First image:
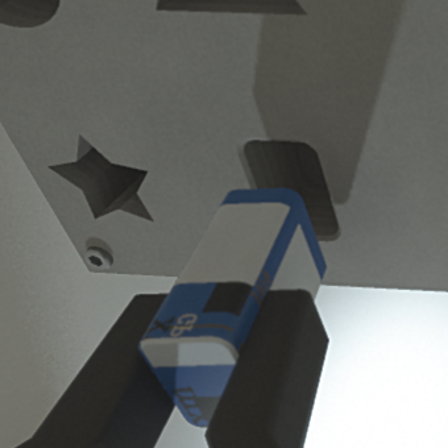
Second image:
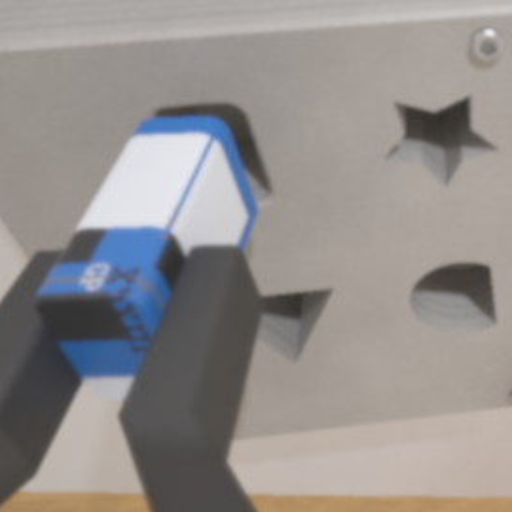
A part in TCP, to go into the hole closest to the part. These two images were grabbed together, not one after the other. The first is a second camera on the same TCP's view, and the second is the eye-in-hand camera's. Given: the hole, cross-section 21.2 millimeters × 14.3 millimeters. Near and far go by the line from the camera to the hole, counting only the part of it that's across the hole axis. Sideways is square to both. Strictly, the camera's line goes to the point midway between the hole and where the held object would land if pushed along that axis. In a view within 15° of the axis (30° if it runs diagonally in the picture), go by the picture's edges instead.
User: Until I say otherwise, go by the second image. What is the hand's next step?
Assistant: Tilt the part's rear end 7° right, pivoting on its tip. Move the part 0.15 cm right and 0.38 cm farther from the camera. Then guide it straight in.
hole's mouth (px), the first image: [291, 192]
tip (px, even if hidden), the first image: [279, 232]
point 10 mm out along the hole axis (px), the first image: [269, 222]
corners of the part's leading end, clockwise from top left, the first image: [226, 190], [296, 188], [327, 270], [263, 272]
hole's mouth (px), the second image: [214, 160]
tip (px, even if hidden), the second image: [202, 169]
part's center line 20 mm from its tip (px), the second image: [160, 256]
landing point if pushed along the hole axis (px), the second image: [209, 140]
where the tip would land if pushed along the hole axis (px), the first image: [295, 210]
